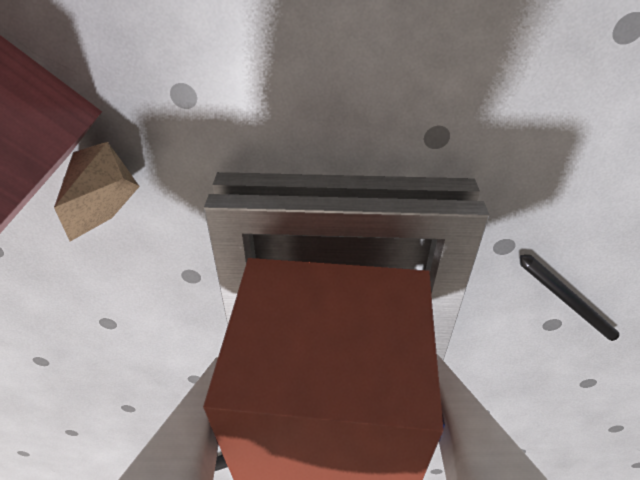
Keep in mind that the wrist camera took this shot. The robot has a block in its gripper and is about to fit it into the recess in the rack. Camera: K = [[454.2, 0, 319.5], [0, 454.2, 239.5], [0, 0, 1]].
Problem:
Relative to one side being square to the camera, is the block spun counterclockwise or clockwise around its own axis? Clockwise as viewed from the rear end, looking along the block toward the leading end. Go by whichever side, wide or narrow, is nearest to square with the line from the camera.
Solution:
Counterclockwise
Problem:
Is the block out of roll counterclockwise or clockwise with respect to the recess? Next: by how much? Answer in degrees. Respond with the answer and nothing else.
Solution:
1 degree counterclockwise
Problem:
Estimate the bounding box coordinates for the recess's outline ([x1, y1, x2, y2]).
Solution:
[247, 237, 438, 355]
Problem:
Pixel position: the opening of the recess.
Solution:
(339, 303)
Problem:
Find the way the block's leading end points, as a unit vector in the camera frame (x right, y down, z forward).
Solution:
[0.11, -0.69, 0.71]
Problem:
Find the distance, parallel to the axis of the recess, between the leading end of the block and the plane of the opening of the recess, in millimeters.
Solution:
5 mm
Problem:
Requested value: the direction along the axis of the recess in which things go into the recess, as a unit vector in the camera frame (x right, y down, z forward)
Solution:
[0.04, -0.66, 0.75]
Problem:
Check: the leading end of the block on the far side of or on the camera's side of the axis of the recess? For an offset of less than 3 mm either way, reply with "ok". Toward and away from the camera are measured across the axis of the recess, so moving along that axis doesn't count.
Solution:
ok
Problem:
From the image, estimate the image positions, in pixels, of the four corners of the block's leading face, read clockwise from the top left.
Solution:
(248, 257), (429, 270), (406, 366), (265, 354)
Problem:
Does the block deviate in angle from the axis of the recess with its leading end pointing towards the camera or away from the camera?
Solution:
Towards
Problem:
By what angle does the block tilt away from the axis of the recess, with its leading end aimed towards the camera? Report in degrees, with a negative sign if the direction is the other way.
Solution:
3
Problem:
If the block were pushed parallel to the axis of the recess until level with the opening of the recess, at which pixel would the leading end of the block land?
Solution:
(336, 306)
